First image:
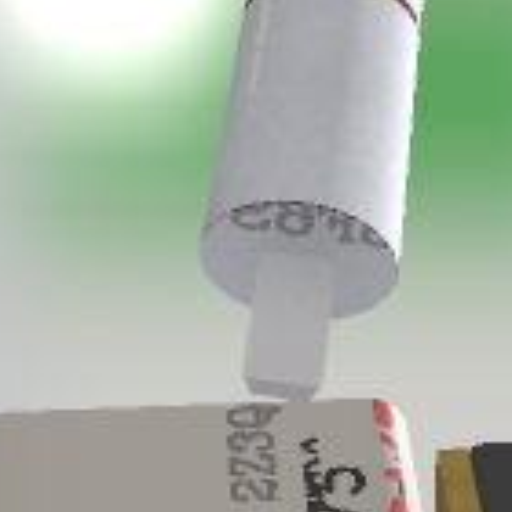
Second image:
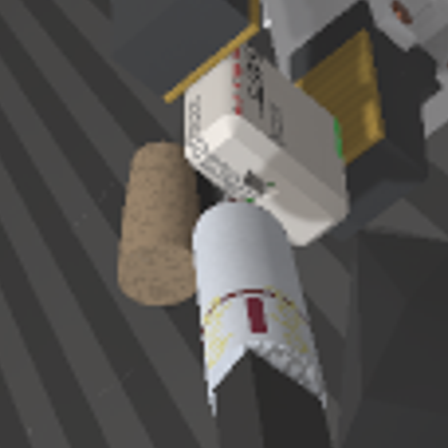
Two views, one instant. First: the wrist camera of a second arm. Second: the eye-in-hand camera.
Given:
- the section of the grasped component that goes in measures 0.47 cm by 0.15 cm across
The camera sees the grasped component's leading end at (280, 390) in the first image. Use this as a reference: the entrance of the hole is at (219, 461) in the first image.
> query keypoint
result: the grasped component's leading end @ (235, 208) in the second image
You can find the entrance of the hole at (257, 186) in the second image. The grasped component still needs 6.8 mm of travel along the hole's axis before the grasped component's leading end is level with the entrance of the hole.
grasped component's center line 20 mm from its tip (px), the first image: (314, 148)
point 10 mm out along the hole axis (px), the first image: (213, 354)
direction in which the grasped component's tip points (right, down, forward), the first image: [-0.11, 0.61, -0.78]
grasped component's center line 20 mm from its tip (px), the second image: (249, 286)
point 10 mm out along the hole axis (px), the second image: (259, 241)
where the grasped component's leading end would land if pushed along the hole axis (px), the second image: (234, 171)
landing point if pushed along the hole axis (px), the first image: (287, 465)
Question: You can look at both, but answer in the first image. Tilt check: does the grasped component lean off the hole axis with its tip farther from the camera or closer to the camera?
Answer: farther
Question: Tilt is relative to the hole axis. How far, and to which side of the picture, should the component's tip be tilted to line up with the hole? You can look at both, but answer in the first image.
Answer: 10° to the right
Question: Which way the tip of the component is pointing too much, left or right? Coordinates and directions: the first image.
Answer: It points too much to the left.
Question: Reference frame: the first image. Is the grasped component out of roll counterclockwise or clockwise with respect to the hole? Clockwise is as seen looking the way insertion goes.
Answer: counterclockwise
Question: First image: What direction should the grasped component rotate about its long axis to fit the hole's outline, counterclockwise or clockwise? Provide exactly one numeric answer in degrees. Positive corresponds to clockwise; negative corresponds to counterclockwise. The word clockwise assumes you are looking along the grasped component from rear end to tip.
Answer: 6
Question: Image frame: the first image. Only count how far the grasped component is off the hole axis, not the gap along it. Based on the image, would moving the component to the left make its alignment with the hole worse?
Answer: No
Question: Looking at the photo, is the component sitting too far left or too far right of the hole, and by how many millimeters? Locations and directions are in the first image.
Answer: Too far right, 3.7 mm
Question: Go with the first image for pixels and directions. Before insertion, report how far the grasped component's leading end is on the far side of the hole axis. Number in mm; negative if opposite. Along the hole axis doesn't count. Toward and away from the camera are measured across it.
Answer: 0.6
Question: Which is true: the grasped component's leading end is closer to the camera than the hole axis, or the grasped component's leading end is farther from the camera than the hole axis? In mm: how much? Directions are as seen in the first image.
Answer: 0.6 mm farther
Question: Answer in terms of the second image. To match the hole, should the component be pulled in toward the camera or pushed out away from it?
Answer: Pushed out
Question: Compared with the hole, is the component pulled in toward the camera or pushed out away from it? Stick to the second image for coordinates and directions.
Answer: Pulled in
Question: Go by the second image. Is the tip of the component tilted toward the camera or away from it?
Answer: away
